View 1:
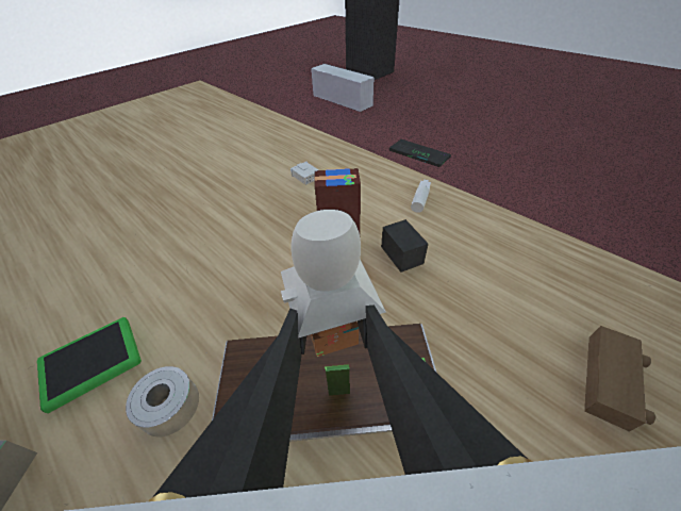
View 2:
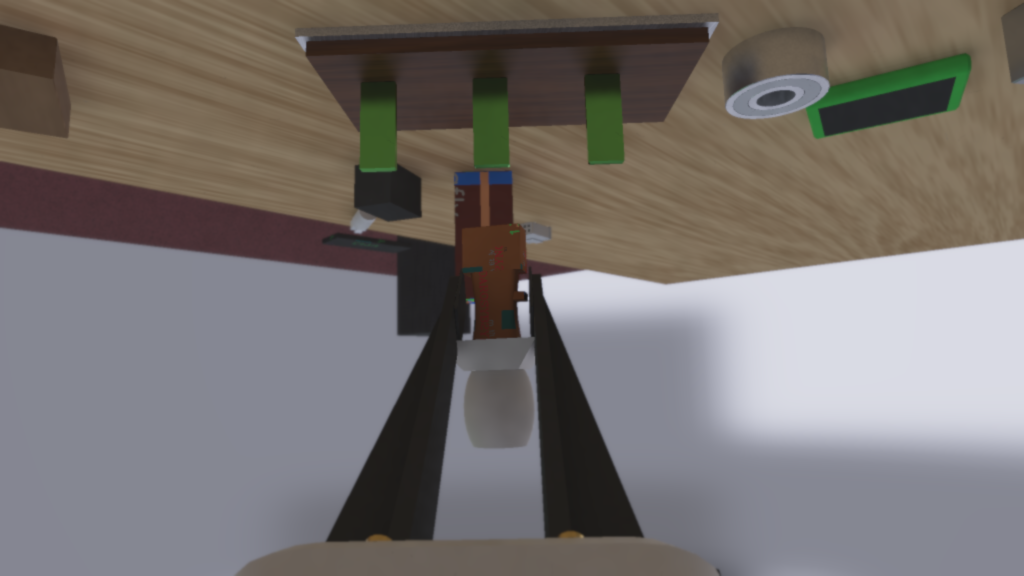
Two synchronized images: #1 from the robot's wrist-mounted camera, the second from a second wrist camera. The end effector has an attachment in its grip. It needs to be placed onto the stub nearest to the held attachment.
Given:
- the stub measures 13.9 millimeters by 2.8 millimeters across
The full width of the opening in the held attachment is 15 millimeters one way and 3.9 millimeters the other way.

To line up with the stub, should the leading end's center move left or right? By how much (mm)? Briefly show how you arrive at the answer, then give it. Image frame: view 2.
Leading end at (494, 229), stub at (491, 167)
Gap along the axis ≈ 24.0 mm
Pushed straight on, it lands at (492, 170)
Its miss has a component of 0.8 px right
Scale that way ≈ 2.55 px/mm
Offset = 0.8 / 2.55 = 0.3 mm
So: Left, 0.3 mm

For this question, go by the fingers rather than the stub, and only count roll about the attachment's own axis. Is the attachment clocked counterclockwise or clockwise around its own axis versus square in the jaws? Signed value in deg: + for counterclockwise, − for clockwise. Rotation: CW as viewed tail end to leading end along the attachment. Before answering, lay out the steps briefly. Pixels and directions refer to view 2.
Across its leading end, its midline runs from (466, 231) to (522, 226)
Square in the fingers, that would run from (464, 230) to (523, 228)
So it's rolled about 13° counterclockwise
So: 13

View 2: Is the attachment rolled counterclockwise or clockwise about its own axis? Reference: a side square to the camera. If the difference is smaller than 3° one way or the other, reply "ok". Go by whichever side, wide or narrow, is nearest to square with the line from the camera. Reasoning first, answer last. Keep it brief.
Across its leading end, its midline runs from (466, 231) to (522, 226)
Square to the camera, that would run from (464, 230) to (523, 228)
So it's rolled about 15° counterclockwise
So: Counterclockwise

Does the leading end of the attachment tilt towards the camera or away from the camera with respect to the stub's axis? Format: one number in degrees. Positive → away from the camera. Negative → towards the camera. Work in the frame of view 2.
1

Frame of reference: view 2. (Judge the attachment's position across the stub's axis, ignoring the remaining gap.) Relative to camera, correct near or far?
Near

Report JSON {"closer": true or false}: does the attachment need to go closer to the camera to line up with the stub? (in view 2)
{"closer": true}

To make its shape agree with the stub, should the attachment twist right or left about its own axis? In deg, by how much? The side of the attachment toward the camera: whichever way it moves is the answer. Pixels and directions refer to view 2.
Right, 13°
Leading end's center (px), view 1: (334, 341)
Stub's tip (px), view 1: (337, 367)
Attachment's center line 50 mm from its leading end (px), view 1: (329, 281)
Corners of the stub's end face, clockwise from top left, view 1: (326, 367), (347, 365), (348, 367), (326, 369)
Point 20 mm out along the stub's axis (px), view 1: (335, 350)
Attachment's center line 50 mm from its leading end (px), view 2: (497, 358)
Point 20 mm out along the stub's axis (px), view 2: (493, 217)
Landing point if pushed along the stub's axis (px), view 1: (336, 362)

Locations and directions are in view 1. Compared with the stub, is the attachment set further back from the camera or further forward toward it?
Further back
